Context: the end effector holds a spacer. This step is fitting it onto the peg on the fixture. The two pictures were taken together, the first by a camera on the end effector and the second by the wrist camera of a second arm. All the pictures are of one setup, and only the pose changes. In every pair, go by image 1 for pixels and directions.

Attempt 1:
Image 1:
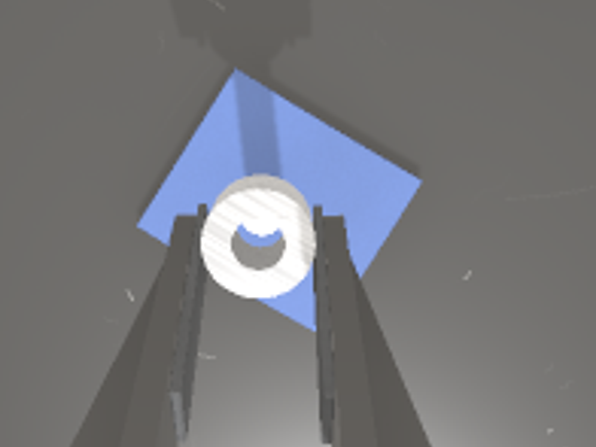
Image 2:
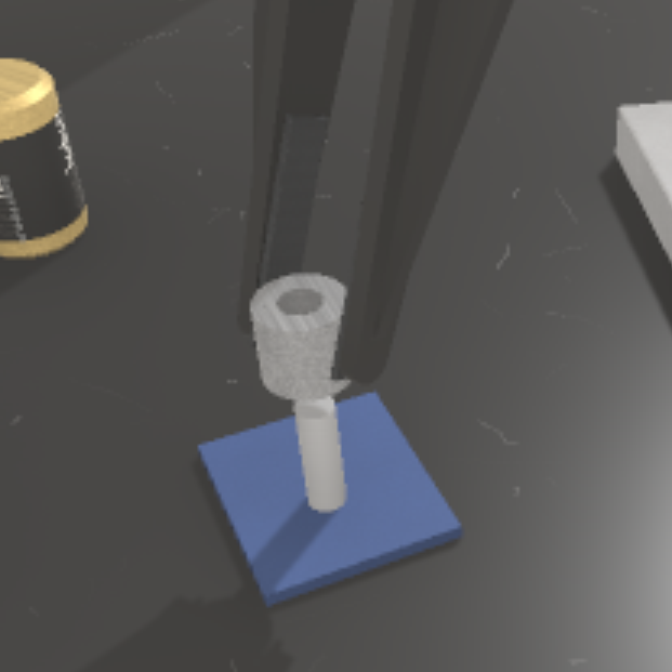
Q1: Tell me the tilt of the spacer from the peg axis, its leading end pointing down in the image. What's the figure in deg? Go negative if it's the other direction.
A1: 0
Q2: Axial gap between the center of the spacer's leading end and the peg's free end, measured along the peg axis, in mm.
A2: 7.6 mm

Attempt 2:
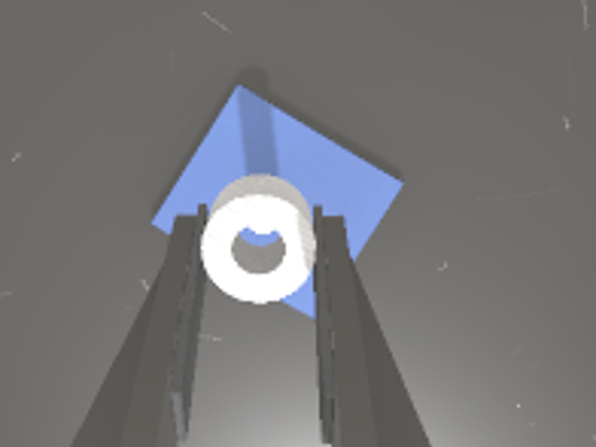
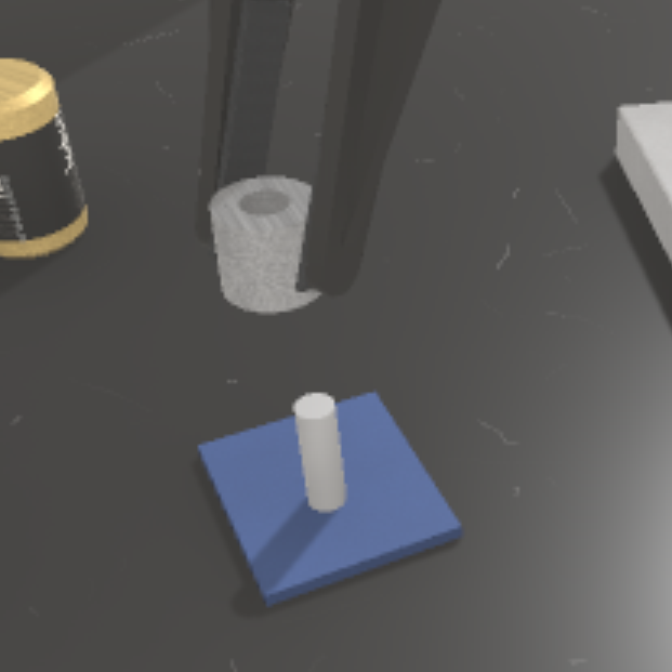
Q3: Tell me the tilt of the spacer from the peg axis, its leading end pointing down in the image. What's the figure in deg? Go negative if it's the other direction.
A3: -2
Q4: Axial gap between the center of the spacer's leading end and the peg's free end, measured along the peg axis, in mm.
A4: 28.2 mm

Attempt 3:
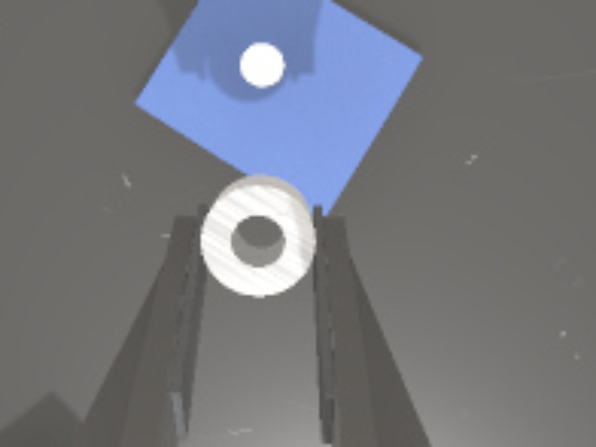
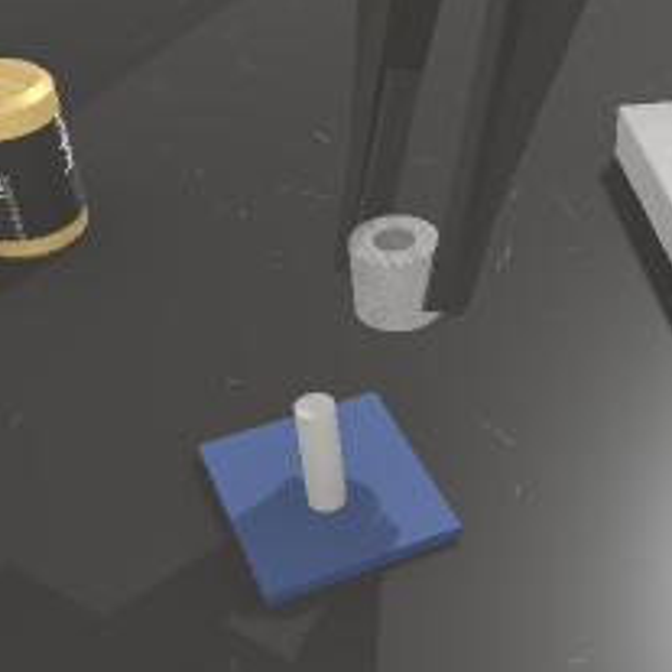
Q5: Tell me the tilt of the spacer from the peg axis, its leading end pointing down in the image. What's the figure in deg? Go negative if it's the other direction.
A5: 0
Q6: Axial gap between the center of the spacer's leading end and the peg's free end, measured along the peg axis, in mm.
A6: 5.5 mm

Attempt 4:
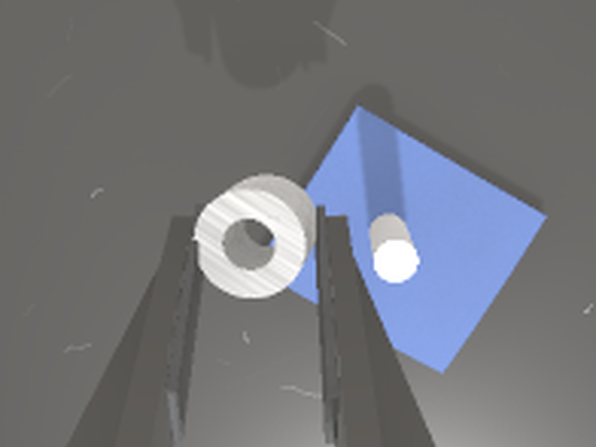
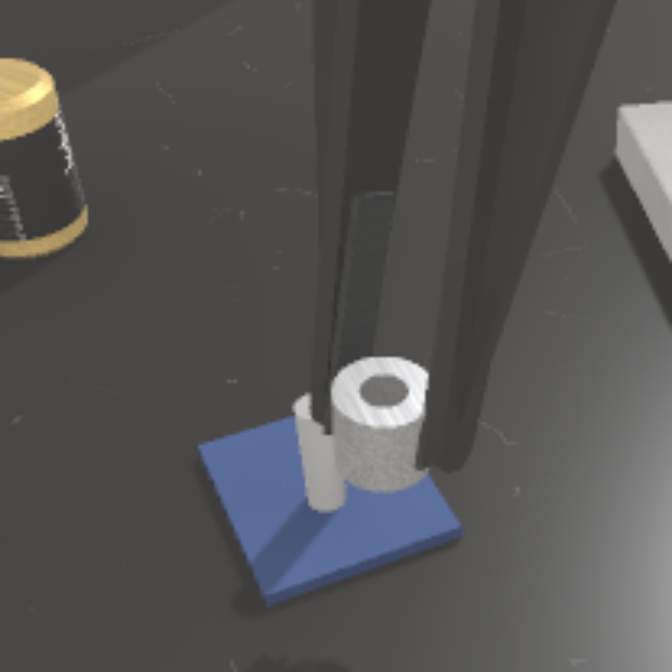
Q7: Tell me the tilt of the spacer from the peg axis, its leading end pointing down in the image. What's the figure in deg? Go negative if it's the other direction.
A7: 0
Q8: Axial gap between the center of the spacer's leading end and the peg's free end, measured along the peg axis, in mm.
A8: 3.4 mm

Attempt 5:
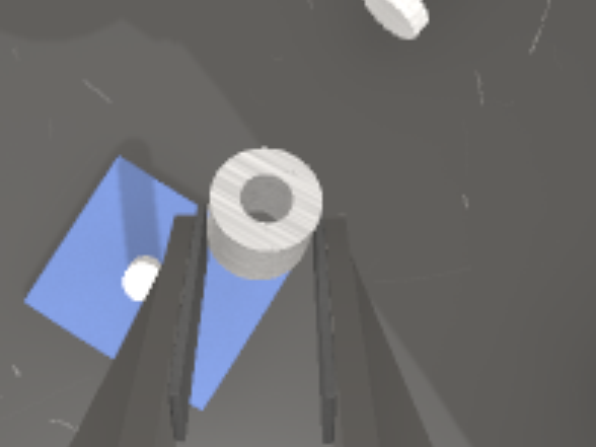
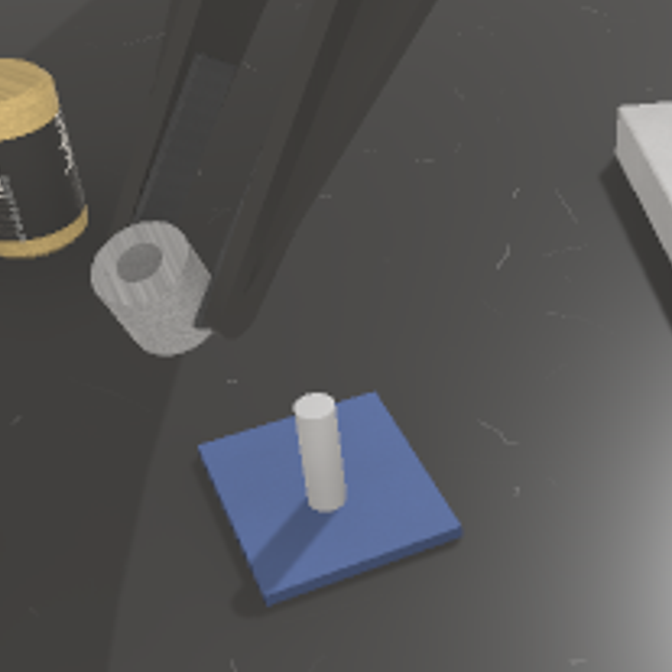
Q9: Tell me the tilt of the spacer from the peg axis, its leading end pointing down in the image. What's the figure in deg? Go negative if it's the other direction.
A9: 21
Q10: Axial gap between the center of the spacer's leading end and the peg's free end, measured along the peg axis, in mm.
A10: 18.2 mm
